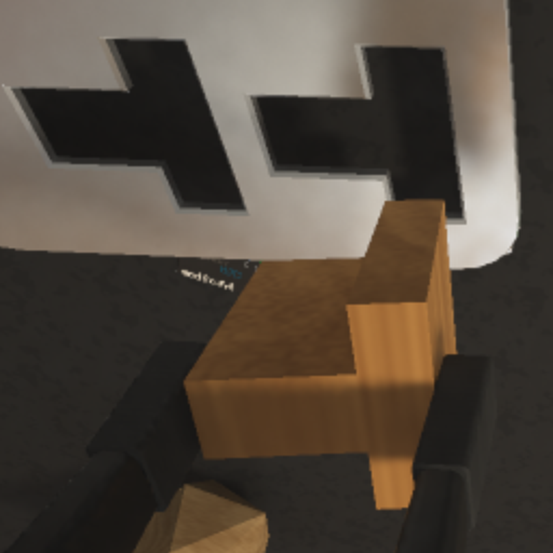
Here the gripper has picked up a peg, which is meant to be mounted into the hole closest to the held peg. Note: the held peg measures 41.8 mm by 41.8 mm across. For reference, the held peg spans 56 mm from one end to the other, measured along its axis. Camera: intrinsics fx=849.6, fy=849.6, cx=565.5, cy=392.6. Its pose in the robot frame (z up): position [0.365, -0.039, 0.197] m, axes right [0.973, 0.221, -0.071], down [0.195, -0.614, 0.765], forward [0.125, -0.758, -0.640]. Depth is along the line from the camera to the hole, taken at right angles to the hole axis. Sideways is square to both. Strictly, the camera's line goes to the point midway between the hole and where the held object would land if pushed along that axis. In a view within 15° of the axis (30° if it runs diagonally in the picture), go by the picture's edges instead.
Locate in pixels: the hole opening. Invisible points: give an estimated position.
[356, 140]

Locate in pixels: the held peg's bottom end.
[360, 290]

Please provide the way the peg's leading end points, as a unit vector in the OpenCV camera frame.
[-0.07, -0.50, 0.86]

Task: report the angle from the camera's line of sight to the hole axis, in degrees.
37.6°

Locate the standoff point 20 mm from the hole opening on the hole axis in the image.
[336, 191]

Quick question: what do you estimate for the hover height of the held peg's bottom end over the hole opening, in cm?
3.3 cm

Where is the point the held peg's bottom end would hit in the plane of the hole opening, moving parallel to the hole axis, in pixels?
[390, 200]

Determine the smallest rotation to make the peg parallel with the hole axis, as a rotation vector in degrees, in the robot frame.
[21, -3, 0]

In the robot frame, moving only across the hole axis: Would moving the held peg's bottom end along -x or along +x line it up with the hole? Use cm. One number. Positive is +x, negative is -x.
-0.9

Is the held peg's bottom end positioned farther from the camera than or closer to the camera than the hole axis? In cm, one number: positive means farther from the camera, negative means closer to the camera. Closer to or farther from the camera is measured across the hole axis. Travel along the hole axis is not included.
1.4

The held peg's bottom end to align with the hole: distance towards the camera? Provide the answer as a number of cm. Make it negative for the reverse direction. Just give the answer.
1.4

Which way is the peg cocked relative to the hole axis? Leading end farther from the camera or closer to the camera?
Farther

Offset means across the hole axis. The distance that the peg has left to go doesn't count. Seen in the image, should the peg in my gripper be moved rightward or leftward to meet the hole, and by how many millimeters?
Leftward, 12 mm

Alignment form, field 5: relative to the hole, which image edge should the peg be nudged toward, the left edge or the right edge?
Left edge

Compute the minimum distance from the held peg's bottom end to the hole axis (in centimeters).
1.8 cm
